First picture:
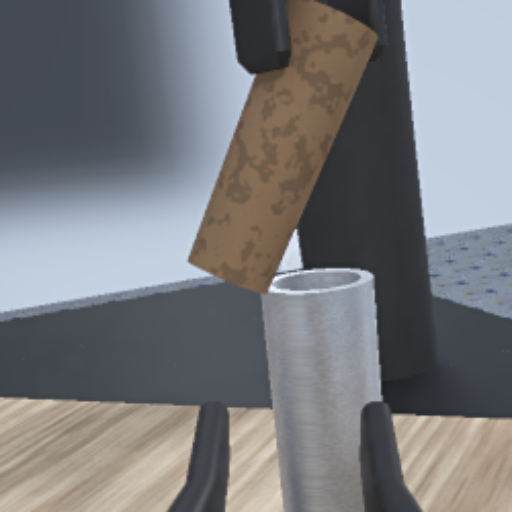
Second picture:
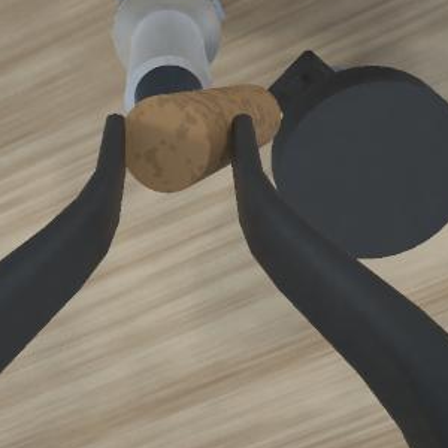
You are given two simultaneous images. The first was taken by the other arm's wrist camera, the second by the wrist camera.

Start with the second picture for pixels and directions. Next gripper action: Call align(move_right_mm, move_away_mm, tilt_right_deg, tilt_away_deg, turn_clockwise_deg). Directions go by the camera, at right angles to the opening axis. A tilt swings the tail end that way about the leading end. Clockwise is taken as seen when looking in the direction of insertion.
align(-15.1, -5.5, 22, 19, 0)
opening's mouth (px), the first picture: (316, 280)
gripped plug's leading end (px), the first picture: (227, 277)
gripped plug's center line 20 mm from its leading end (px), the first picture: (277, 151)
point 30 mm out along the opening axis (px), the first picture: (299, 85)
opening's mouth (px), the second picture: (169, 98)
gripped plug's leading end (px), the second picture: (249, 116)
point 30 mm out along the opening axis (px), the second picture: (171, 159)
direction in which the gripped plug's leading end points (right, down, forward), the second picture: [0.40, -0.11, 0.91]
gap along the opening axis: 0.35 cm
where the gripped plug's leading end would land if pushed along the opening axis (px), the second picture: (247, 110)
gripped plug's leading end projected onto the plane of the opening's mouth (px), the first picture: (230, 300)
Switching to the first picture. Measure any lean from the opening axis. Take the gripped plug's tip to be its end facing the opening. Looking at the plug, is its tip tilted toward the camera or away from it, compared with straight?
toward
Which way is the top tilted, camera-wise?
Away from the camera.
